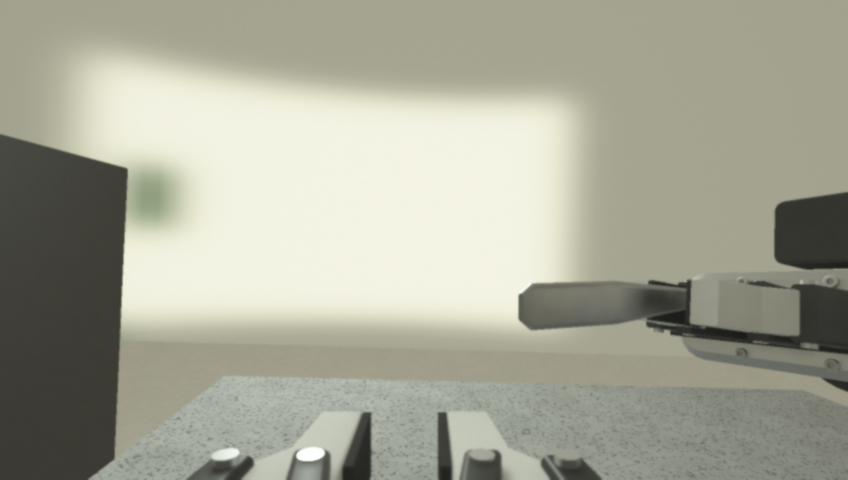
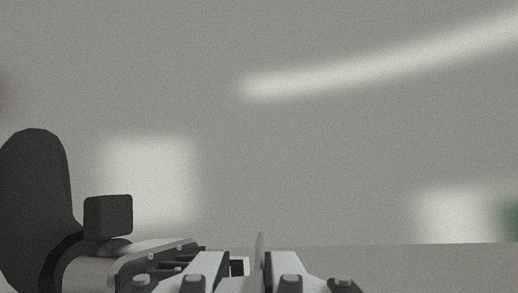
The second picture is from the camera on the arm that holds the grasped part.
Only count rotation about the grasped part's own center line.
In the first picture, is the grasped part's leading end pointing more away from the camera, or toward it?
toward

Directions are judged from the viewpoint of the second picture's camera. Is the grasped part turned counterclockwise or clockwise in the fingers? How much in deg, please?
5° counterclockwise

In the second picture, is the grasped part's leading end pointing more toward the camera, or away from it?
away
